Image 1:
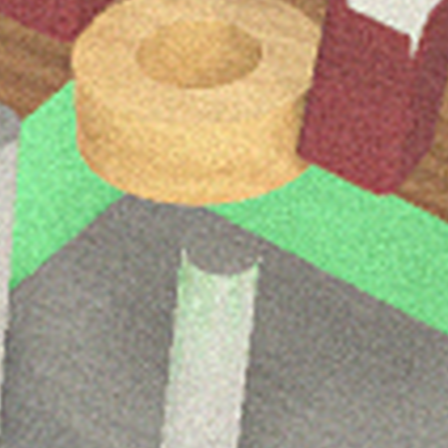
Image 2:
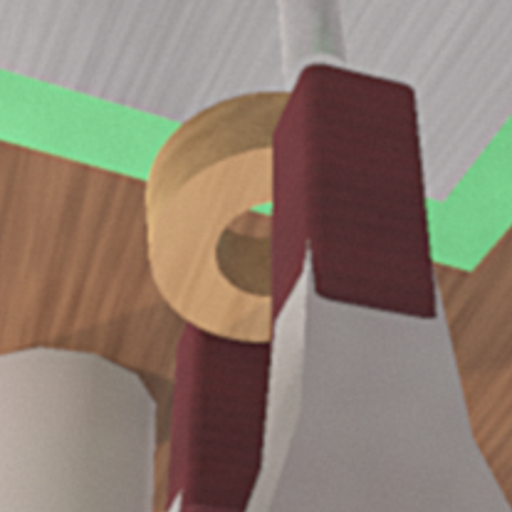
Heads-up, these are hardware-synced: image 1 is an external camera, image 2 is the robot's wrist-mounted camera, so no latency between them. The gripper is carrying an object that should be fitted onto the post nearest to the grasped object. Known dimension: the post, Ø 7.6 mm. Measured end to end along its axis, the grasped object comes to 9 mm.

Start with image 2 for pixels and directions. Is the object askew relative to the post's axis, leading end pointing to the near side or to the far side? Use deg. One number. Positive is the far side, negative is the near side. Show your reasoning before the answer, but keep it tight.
If it were straight, the object would be seen about 45° from end-on
It's seen about 38° from end-on
Its tail end leans 45 - 38 = 7° to the near side, so its leading end points to the far side
=> 7
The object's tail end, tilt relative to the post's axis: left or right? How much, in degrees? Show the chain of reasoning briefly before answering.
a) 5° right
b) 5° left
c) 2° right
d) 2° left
Leading end at (266, 191)
10 mm back along its center line: (278, 256)
If it were straight, that would be at (269, 266)
The difference has a component of 9.7 px right
At about 10.62 px/mm, that's 9.7 / 10.62 = 0.9 mm
Its tail end leans asin(0.9 / 10) = 5° that way, so its leading end points left
=> a
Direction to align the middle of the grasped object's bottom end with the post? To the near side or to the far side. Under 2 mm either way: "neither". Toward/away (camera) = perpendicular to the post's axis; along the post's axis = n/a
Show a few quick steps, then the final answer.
Image 2: leading end at (266, 191), post at (317, 80)
Image 1: leading end at (201, 134), post at (221, 250)
Let g be the gap along the axis, d the offset away from image 2's camera, and s the offset to the right in image 2
s ≈ -6.4 mm
In image 2 it looks 10.3 mm out along the axis: 0.64 g + 0.77 d + 0.03 s = 10.3
In image 1 it looks -3.1 mm across the axis (right is positive): 1.0 d + 0.05 s = -3.1
Solving: g = 19.7 mm, d = -2.8 mm
=> Far side
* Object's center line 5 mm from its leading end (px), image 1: (200, 91)
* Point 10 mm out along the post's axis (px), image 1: (230, 174)
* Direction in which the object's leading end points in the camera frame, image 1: [0.09, 0.81, 0.58]
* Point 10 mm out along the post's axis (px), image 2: (323, 140)
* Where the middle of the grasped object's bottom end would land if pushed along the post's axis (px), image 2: (259, 65)
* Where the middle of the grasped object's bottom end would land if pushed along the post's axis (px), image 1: (184, 288)
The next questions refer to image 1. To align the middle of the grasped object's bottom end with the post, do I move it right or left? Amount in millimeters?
Right, 3.1 mm
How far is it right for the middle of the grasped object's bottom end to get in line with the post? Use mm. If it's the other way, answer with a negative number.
3.1
